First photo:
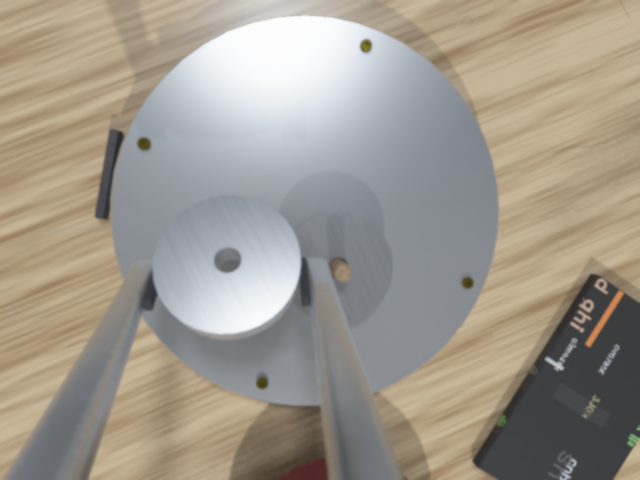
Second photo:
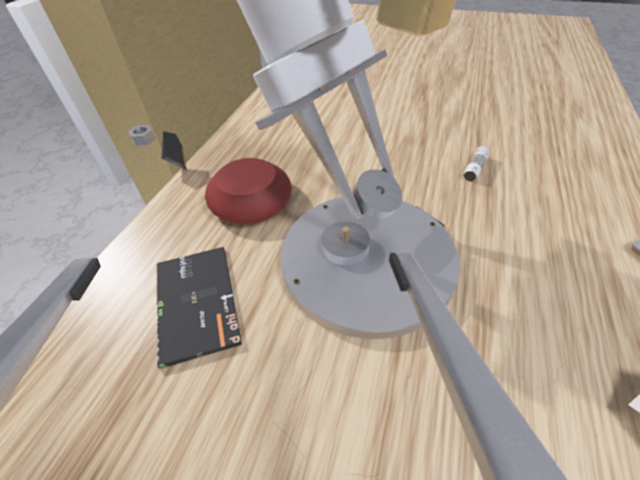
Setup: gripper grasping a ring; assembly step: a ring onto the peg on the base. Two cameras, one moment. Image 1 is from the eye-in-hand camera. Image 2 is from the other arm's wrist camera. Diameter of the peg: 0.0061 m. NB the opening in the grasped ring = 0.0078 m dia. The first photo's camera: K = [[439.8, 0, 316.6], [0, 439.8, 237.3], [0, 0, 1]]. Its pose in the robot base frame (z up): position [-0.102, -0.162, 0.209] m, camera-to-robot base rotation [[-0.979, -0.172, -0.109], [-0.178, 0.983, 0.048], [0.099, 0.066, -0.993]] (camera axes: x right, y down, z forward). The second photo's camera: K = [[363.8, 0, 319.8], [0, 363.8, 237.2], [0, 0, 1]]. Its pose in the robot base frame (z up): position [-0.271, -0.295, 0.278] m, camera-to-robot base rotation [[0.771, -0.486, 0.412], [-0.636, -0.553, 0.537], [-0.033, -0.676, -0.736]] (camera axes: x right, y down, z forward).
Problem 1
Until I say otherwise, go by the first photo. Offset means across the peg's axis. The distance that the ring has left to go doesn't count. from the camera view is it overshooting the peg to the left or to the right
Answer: to the left
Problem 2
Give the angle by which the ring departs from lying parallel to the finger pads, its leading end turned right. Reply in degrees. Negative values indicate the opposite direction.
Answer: 1
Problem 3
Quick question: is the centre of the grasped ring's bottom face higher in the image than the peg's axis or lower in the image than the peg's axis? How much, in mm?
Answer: higher, 3 mm
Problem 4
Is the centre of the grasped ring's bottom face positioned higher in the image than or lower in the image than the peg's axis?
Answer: higher
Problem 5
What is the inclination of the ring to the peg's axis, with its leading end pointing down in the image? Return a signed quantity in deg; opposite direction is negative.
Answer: 26
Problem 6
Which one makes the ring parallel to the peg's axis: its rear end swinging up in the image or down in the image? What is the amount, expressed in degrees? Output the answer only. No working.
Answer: down, 26°
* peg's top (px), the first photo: [343, 272]
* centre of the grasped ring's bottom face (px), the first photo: [231, 271]
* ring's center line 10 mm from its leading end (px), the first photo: [228, 260]
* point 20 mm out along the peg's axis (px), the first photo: [354, 282]
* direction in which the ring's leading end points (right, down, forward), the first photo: [-0.07, 0.38, 0.92]
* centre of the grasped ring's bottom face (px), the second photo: [374, 196]
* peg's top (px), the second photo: [345, 228]
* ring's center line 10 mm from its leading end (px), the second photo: [380, 190]
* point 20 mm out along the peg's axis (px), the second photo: [346, 210]
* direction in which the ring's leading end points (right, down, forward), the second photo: [-0.32, 0.42, 0.85]
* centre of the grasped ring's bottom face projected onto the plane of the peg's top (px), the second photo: [373, 206]
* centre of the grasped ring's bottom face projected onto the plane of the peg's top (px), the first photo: [234, 266]
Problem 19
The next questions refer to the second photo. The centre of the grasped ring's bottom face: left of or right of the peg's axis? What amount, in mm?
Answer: right, 22 mm
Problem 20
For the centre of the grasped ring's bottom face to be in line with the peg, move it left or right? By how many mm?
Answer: left, 22 mm
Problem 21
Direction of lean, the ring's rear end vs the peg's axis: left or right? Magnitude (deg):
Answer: right, 22°
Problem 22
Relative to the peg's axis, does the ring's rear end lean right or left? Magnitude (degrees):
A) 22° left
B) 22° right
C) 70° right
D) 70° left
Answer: B
